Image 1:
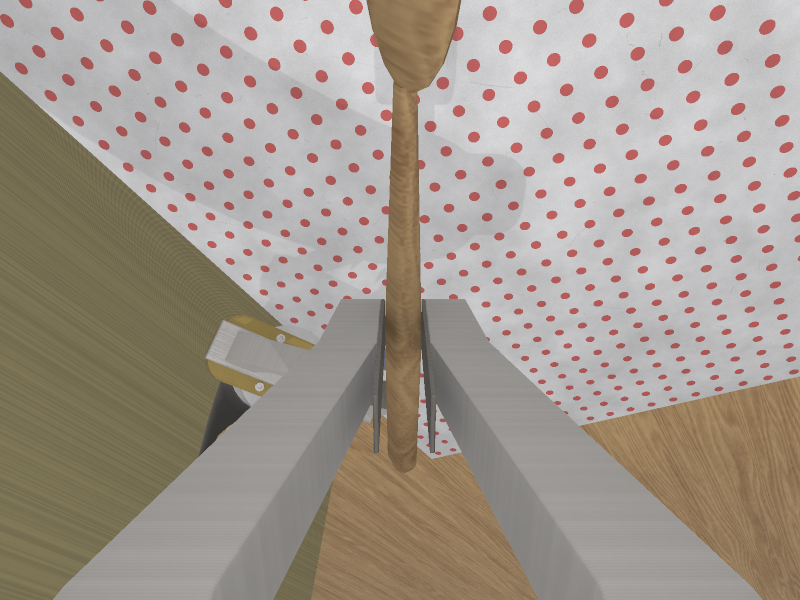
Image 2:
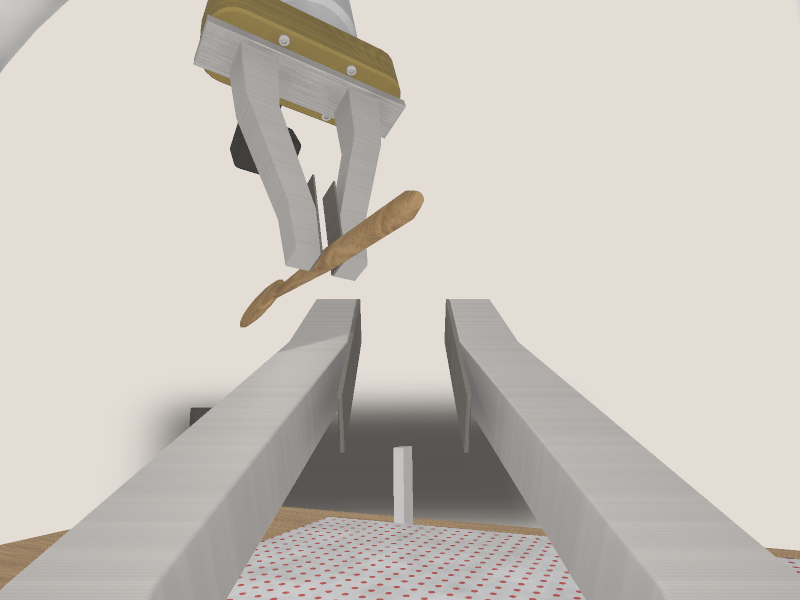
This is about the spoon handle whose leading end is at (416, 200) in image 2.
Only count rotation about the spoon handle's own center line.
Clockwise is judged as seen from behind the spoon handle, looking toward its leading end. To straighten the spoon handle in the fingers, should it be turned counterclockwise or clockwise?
Clockwise
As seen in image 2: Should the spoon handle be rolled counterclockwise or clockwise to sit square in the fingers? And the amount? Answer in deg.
Counterclockwise, 28.5°
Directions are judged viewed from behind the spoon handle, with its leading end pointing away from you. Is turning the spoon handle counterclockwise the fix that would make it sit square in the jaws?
No
